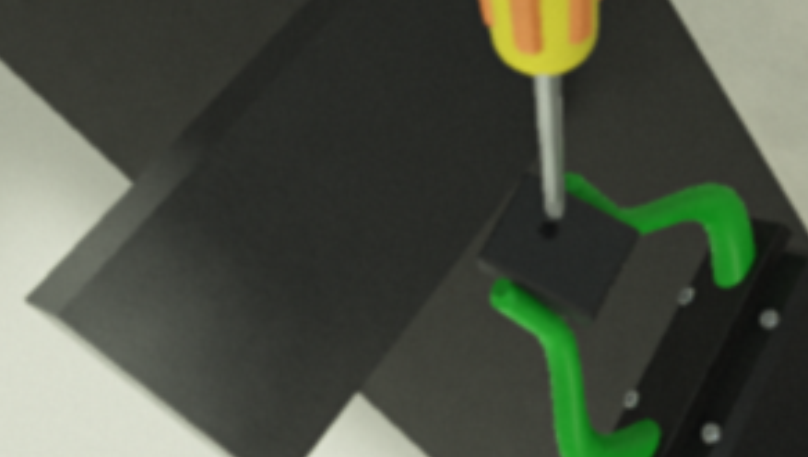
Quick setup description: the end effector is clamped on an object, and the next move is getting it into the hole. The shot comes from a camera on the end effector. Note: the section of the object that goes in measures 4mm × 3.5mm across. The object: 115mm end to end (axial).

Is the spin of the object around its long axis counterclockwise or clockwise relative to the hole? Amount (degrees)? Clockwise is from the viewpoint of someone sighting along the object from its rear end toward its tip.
Can't tell exactly from this view: somewhere between 15° clockwise and 24° counterclockwise. I'd look again from closer, or from another side.
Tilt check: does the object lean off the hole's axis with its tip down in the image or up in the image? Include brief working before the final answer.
Tip at x=555, y=210
50 mm back along its center line: x=549, y=107
If it were straight, that would be at x=560, y=137
The difference has a component of 29.8 px up in the image
At about 5.84 px/mm, that's 29.8 / 5.84 = 5.1 mm
Its rear end leans asin(5.1 / 50) = 6° that way, so its tip points down in the image
Final answer: down
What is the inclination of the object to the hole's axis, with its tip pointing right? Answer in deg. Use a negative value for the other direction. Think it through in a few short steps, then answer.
Tip at x=555, y=210
50 mm back along its center line: x=549, y=107
If it were straight, that would be at x=560, y=137
The difference has a component of 11.4 px left
At about 6.11 px/mm, that's 11.4 / 6.11 = 1.9 mm
Its rear end leans asin(1.9 / 50) = 2° that way, so its tip points right
Final answer: 2
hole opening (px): x=549, y=228
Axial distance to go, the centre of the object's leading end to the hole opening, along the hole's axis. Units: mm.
Hard to tell from nearly end-on: roughly 15 to 40 mm. A look from the side would help.
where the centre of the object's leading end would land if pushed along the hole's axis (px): x=553, y=230
